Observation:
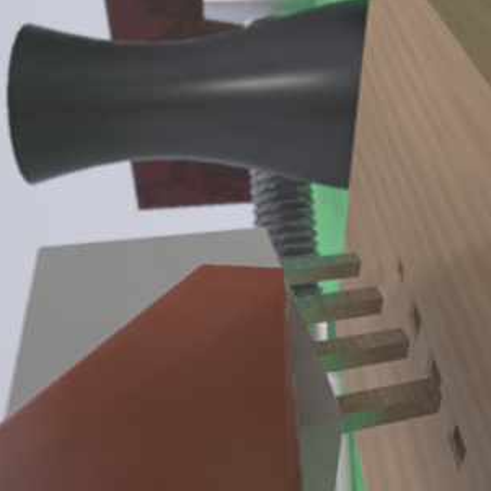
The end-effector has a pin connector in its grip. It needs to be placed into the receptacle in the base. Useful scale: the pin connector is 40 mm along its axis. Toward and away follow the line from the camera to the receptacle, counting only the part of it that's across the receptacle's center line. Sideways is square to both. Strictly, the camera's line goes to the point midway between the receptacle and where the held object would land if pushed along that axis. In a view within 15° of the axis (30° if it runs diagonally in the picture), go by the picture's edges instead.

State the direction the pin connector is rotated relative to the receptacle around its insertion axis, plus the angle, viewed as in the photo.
counterclockwise, 12°

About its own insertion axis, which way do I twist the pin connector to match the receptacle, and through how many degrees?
Clockwise, through 12 degrees.

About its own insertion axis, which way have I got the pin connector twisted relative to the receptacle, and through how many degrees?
Counterclockwise, through 12 degrees.

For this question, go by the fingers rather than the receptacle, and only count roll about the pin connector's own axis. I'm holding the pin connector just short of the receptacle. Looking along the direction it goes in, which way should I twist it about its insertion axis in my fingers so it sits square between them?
Counterclockwise

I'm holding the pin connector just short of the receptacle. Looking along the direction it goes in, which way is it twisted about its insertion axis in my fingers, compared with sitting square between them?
Clockwise

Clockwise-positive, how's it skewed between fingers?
+9°

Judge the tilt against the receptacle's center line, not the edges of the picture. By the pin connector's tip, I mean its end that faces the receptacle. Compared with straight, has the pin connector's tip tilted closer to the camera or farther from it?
Farther from the camera.

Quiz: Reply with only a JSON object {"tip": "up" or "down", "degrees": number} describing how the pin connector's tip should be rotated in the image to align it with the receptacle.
{"tip": "down", "degrees": 2}

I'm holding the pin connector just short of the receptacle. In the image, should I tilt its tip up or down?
Down

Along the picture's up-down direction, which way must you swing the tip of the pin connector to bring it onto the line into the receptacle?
Downward

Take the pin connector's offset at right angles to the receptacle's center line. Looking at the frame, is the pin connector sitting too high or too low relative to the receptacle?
Too high
